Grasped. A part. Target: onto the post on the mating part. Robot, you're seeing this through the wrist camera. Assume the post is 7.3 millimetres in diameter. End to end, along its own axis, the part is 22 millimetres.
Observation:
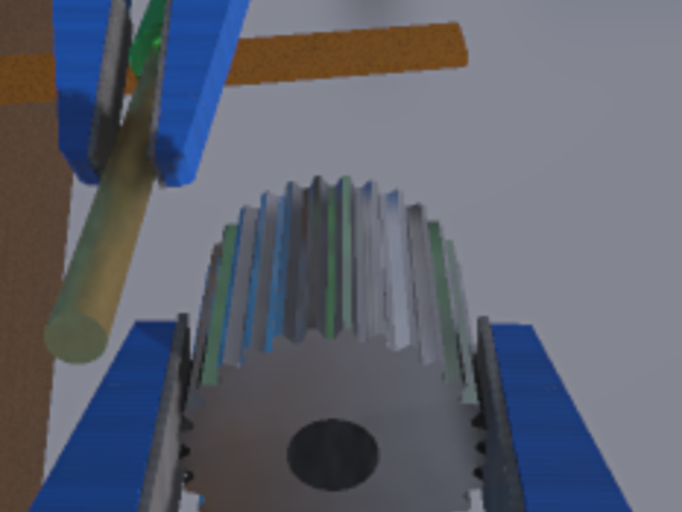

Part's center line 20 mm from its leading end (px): [333, 439]
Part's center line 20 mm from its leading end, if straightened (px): [333, 439]
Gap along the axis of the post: 1.6 mm
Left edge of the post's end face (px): [43, 334]

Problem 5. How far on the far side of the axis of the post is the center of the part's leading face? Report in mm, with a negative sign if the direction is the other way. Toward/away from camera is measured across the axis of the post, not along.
-14.2

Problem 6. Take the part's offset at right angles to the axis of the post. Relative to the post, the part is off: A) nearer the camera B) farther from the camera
A
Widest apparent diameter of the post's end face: 64 px
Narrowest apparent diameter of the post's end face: 51 px

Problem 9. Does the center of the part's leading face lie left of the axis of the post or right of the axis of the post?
Right

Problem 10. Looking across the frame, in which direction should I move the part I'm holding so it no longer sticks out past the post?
To the left.
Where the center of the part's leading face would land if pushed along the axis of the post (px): [334, 274]
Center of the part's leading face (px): [334, 284]
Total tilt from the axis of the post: 0 deg
